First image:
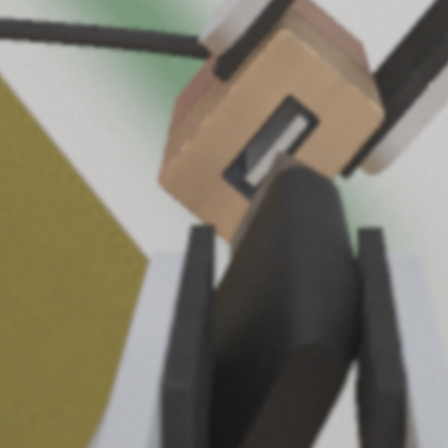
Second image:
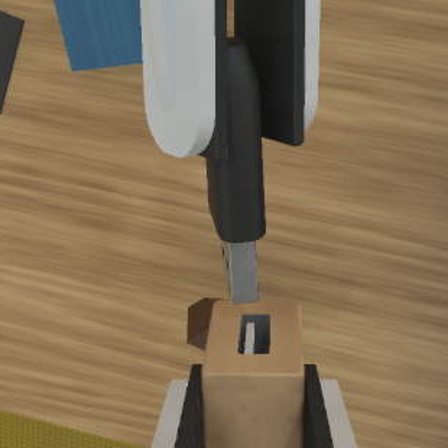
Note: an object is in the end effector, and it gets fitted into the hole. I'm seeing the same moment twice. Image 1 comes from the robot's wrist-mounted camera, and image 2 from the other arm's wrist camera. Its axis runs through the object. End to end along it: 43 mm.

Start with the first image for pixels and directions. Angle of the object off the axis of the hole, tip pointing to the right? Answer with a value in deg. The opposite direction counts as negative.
-2
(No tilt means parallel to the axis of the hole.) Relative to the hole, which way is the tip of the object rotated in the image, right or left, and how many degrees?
Left, 2 degrees
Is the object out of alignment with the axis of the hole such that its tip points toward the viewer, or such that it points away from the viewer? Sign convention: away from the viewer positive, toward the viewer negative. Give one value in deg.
-1
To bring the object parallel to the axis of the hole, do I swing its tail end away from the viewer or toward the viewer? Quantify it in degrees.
1° toward
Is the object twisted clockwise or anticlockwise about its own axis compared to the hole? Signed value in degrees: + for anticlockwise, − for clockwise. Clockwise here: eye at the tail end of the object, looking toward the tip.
12
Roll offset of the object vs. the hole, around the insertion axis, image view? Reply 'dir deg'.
ccw 12
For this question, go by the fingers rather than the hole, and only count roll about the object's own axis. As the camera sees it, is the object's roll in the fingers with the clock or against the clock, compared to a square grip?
with the clock
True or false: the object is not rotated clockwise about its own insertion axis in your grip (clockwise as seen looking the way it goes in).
False
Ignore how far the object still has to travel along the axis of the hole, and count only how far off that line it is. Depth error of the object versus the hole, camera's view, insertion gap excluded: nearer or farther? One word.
farther
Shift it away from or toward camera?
Toward
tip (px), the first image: (271, 205)
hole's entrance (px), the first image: (271, 148)
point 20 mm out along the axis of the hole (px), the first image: (271, 212)
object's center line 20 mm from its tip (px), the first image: (279, 287)
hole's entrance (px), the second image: (254, 333)
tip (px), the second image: (239, 287)
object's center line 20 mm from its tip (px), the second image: (233, 177)
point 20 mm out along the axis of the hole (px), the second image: (254, 222)
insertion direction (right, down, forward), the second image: [0.01, 0.99, 0.17]
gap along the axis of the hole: 6.8 mm
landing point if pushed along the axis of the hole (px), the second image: (240, 323)
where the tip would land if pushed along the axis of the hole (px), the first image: (270, 184)
